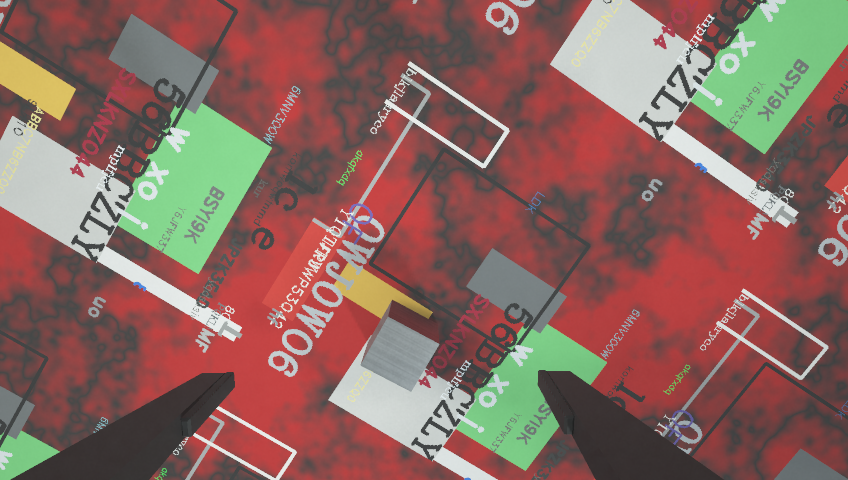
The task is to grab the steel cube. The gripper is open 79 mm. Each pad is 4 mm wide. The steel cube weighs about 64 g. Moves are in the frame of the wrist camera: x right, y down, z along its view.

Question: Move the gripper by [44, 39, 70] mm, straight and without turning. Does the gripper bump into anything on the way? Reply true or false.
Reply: true

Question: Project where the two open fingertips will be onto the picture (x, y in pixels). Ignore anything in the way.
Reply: [412, 418] and [599, 417]

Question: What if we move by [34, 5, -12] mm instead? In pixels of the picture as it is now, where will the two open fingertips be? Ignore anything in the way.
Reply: [359, 415] and [696, 413]

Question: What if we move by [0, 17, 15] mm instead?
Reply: [257, 421] and [524, 420]

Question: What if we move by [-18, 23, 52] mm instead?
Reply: [247, 394] and [455, 393]
